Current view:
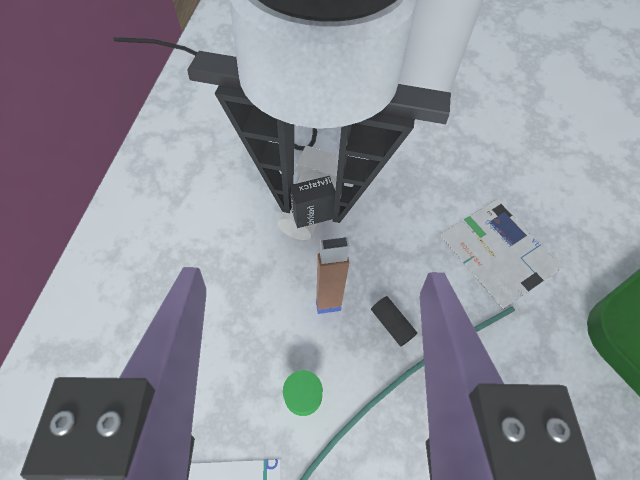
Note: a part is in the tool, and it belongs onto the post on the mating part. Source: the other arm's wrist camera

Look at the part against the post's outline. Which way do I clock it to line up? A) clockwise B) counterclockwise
A
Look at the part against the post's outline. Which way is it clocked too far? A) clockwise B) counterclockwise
B
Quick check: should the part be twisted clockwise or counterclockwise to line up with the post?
clockwise
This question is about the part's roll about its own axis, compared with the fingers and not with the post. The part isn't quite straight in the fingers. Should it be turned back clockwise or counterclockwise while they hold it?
It should be turned back clockwise, 29 degrees.
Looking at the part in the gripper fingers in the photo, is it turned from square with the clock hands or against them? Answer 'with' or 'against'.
against
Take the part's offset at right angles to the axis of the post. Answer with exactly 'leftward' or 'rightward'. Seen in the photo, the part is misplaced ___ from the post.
leftward
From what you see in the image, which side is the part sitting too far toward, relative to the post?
The left
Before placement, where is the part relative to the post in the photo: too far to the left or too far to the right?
It's too far to the left.
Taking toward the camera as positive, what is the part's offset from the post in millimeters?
-7.2 mm
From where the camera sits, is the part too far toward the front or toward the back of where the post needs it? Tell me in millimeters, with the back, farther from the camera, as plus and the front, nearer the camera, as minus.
+7.2 mm
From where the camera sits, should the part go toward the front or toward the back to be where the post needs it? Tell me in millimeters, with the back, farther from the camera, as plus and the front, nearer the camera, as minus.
-7.2 mm
